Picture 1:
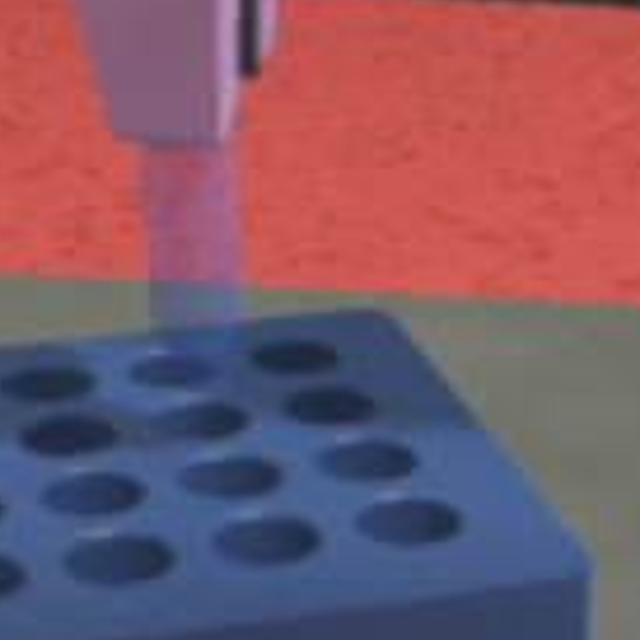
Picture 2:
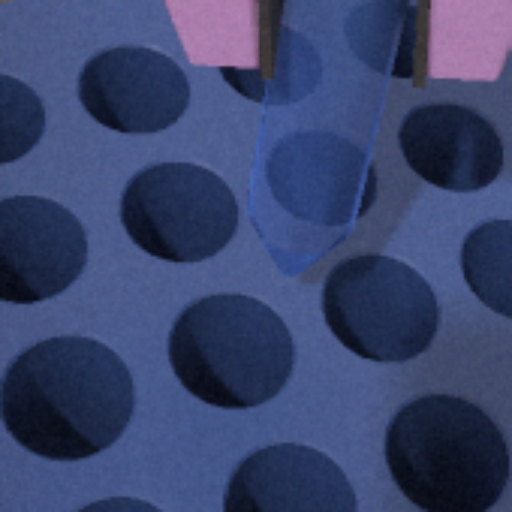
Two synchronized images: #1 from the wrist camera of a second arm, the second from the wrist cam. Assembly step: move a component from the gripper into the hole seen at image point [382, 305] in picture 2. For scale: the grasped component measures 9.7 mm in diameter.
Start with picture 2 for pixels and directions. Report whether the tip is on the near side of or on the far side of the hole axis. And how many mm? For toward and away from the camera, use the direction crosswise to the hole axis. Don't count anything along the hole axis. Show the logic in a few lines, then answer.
Picture 2: tip at [290, 265], hole at [382, 305]
Picture 1: tip at [202, 387], hole at [201, 418]
Let g be the gap along the axis, d the offset away from picture 2's camera, and s the offset to the right in picture 2
s ≈ -9.3 mm
In picture 2 it looks -0.2 mm out along the axis: 0.55 g + 0.83 d + 0.05 s = -0.2
In picture 1 it looks 3.5 mm out along the axis: 0.91 g + 0.2 d + 0.36 s = 3.5
Solving: g = 8.7 mm, d = -5.5 mm
=> near side, 5.5 mm
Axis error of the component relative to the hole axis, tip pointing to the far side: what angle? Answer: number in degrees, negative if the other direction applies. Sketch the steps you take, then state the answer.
Tip at [290, 265]
30 mm back along its center line: [335, 42]
If it were straight, that would be at [362, 56]
The difference has a component of 3.8 px to the far side
At about 9.69 px/mm, that's 3.8 / 9.69 = 0.4 mm
Its upper end leans asin(0.4 / 30) = 1° that way, so its tip points to the near side
=> -1
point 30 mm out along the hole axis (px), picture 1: [195, 173]
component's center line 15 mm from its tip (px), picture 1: [192, 263]
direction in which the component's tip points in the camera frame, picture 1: [0.05, 0.91, 0.42]
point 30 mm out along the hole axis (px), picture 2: [463, 117]
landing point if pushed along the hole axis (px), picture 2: [273, 314]
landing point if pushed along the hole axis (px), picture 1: [204, 458]
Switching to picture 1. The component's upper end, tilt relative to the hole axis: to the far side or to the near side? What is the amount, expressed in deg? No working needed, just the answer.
near side, 4°
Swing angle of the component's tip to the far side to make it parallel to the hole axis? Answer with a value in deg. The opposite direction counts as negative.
-4
